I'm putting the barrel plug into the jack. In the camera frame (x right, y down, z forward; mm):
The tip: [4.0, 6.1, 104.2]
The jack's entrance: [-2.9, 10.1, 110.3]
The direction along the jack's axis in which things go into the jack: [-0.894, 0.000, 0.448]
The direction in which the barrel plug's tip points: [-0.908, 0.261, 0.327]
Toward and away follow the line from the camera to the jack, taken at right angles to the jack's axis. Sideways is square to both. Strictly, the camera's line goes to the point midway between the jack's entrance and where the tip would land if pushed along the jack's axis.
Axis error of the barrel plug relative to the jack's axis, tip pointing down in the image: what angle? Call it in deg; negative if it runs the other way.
15.6
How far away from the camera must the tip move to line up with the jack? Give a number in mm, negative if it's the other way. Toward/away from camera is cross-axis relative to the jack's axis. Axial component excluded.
3
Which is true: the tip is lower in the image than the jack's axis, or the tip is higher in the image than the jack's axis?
higher
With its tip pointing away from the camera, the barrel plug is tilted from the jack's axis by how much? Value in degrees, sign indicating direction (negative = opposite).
-5.5
